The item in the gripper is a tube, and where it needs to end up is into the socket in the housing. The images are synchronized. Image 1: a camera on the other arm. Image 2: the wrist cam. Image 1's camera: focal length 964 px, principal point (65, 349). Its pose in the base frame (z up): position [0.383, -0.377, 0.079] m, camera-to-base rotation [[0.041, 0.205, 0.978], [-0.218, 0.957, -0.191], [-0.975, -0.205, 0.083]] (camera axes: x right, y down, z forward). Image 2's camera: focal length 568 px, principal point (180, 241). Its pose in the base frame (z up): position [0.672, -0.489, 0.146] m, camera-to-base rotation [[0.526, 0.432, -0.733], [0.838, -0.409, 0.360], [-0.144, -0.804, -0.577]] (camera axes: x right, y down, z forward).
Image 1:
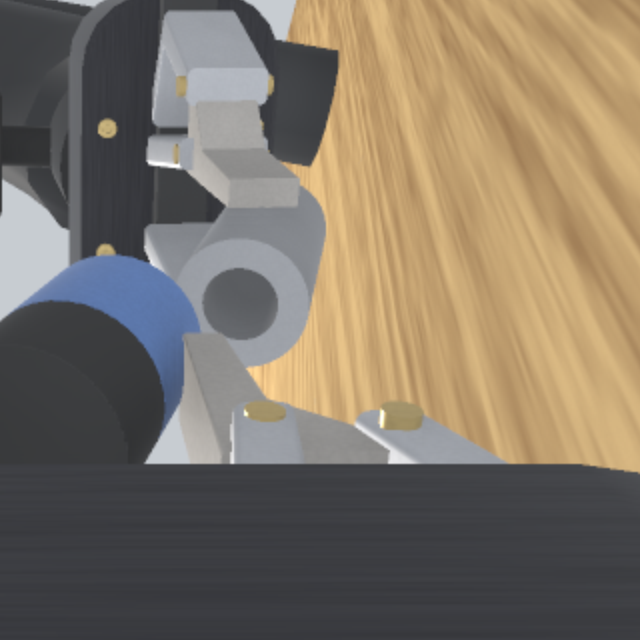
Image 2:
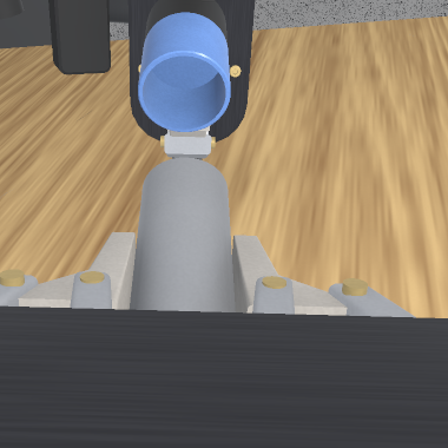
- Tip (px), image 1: (239, 304)
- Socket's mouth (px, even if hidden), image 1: (117, 338)
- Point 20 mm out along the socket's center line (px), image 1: (149, 300)
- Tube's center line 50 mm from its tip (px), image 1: (269, 237)
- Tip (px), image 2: (185, 192)
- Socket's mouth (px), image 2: (184, 94)
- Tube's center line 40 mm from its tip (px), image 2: (182, 302)
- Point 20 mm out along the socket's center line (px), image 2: (182, 134)
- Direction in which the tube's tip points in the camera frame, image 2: [0.02, -0.70, 0.72]
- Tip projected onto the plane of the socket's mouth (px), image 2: (186, 136)
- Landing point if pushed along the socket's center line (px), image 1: (210, 355)

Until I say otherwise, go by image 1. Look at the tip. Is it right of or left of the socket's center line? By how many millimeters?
Right, 15.0 mm

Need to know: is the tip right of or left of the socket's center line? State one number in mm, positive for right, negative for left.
15.0

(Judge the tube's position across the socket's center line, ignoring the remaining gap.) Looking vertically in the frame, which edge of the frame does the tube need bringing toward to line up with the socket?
The top edge

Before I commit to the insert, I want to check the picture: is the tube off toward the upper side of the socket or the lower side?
It's off toward the lower side in the picture.

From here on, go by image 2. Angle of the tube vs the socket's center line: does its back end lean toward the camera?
Yes
